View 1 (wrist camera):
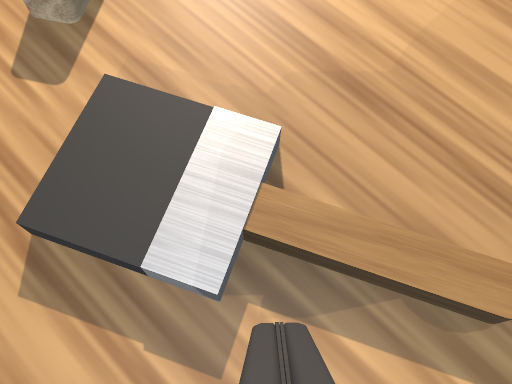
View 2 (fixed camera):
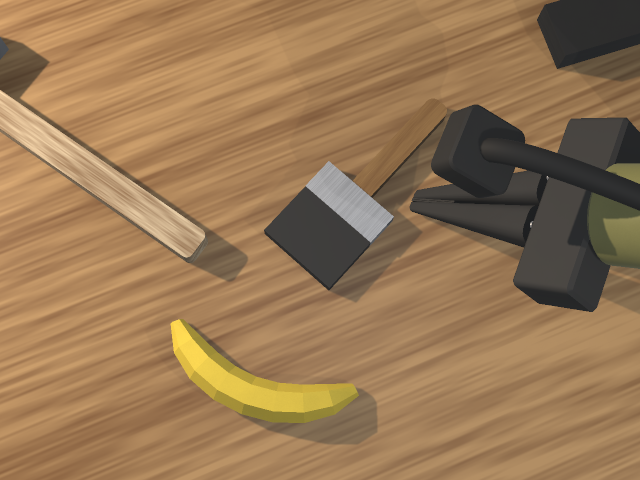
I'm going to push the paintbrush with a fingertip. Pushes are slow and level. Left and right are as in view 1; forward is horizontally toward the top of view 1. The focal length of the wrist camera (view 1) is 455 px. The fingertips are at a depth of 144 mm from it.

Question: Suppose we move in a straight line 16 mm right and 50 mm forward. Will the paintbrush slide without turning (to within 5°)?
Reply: No.
